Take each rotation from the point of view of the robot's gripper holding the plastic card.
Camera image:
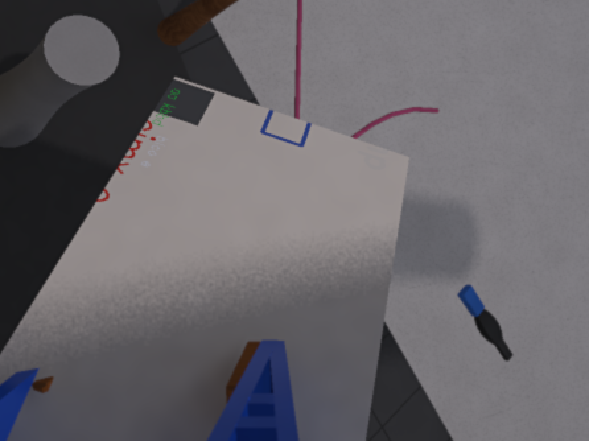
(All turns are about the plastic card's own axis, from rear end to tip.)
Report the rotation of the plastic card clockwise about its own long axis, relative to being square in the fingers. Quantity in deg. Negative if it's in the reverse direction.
20
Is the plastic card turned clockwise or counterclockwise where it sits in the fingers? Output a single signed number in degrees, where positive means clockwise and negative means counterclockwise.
20
